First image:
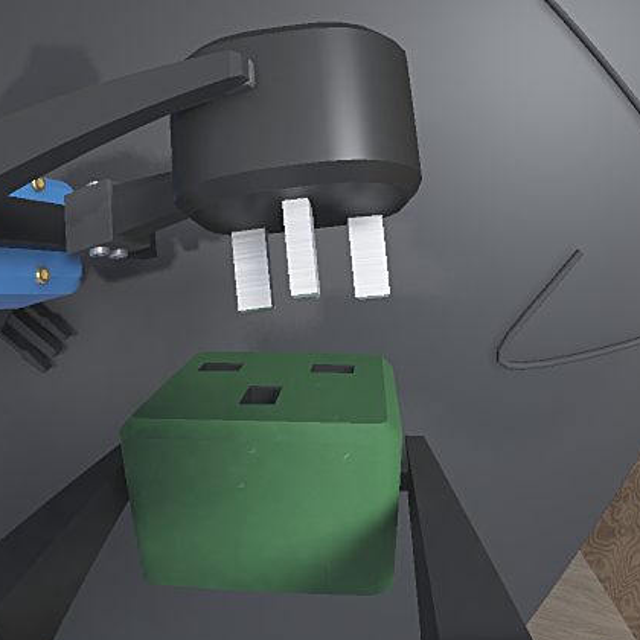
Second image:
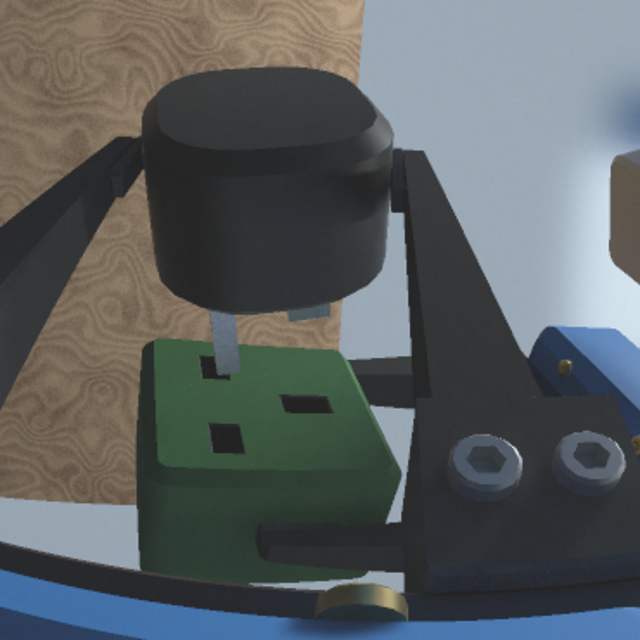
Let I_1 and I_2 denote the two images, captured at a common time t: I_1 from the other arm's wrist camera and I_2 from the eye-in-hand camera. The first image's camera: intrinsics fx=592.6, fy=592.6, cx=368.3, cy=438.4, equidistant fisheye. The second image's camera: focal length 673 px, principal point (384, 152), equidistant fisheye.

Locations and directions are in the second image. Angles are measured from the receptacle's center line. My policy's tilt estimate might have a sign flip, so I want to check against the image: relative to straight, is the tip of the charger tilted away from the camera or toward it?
The tip is tilted away from the camera.
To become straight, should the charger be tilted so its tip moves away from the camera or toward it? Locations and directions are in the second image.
It should be tilted so its tip moves toward the camera.
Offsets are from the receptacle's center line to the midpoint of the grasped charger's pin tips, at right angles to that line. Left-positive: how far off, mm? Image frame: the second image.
3 mm
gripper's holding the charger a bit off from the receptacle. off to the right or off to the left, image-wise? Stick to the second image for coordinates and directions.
to the left
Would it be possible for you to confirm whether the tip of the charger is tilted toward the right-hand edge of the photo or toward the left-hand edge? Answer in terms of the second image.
It is tilted toward the right-hand edge.
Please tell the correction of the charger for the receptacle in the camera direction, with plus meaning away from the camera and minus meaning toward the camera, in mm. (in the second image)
-7 mm
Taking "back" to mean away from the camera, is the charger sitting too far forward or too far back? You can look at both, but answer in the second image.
too far back
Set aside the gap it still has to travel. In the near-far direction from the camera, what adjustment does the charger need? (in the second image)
Move it nearer the camera.
